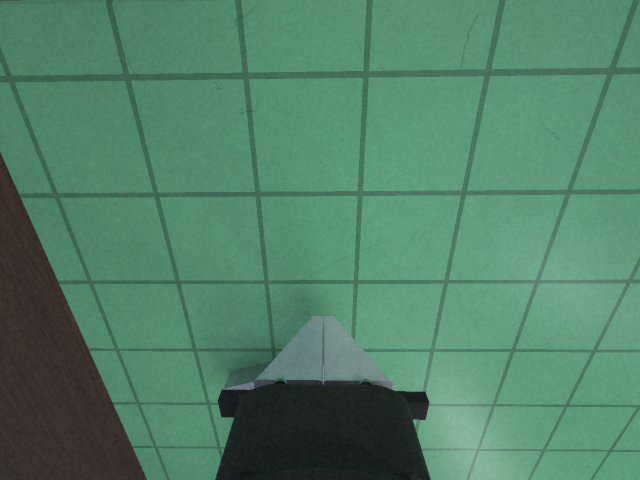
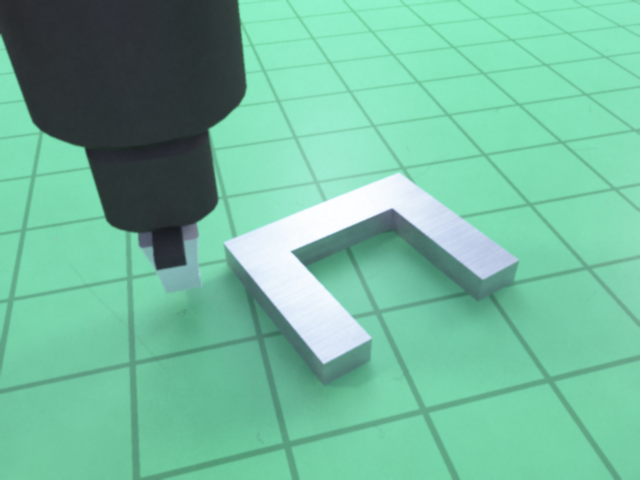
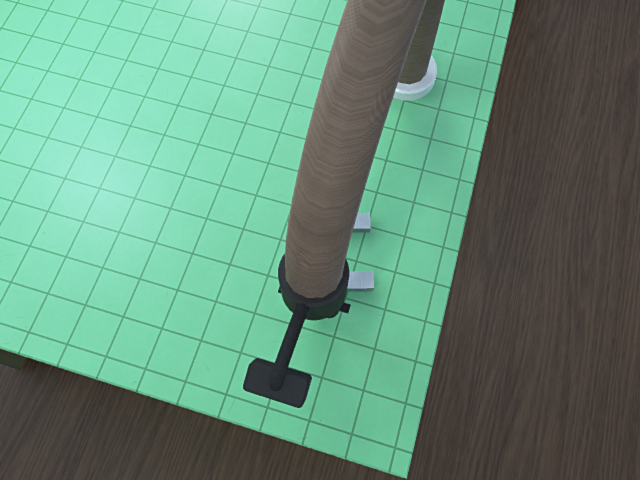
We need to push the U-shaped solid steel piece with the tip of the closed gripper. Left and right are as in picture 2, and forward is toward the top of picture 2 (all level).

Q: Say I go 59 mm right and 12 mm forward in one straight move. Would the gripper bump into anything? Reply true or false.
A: true
